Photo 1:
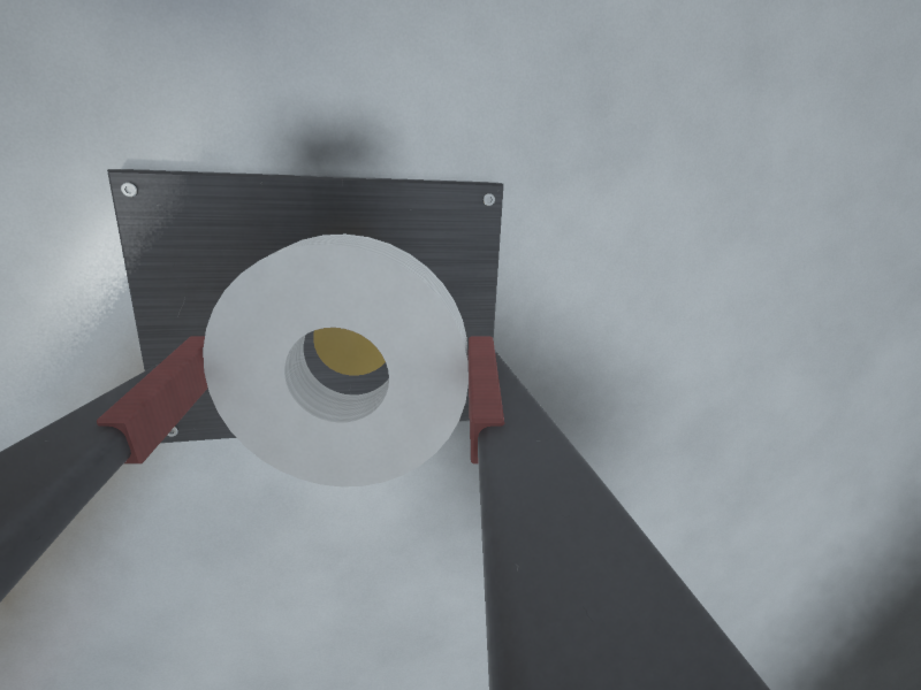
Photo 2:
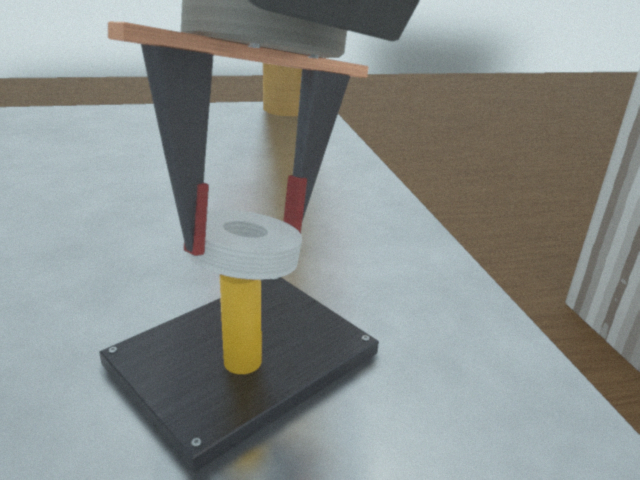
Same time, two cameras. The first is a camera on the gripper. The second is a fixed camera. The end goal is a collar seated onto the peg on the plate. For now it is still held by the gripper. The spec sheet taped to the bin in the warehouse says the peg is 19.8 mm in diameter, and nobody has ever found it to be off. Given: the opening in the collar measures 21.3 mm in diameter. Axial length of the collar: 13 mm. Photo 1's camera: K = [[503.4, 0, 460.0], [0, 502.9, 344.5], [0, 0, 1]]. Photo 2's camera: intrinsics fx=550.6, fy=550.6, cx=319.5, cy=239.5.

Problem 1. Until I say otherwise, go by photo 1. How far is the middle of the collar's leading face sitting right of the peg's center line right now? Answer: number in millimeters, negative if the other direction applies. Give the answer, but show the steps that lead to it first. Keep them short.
Leading end at (350, 353), peg at (355, 338)
Gap along the axis ≈ 9.4 mm
Pushed straight on, it lands at (349, 339)
Its miss has a component of 5.8 px left
Scale that way ≈ 4.16 px/mm
Offset = 5.8 / 4.16 = 1.4 mm
Answer: -1.4
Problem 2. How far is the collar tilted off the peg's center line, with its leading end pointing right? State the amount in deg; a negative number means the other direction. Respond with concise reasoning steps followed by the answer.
Leading end at (350, 353)
10 mm back along its center line: (340, 370)
If it were straight, that would be at (351, 369)
The difference has a component of 10.7 px left
At about 4.89 px/mm, that's 10.7 / 4.89 = 2.2 mm
Its rear end leans asin(2.2 / 10) = 13° that way, so its leading end points right
Answer: 13
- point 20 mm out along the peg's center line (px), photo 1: (357, 369)
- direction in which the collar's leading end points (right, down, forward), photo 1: [0.00, -0.35, 0.94]
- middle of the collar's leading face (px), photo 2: (241, 254)
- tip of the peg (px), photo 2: (240, 272)
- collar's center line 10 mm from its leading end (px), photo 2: (244, 235)
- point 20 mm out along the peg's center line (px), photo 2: (238, 236)
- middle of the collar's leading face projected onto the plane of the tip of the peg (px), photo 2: (242, 271)
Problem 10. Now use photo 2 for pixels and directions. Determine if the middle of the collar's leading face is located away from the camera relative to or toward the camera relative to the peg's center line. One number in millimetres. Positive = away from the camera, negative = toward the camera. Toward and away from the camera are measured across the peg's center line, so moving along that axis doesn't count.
0.9
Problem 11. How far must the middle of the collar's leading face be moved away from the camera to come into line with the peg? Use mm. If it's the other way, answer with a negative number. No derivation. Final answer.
-0.9
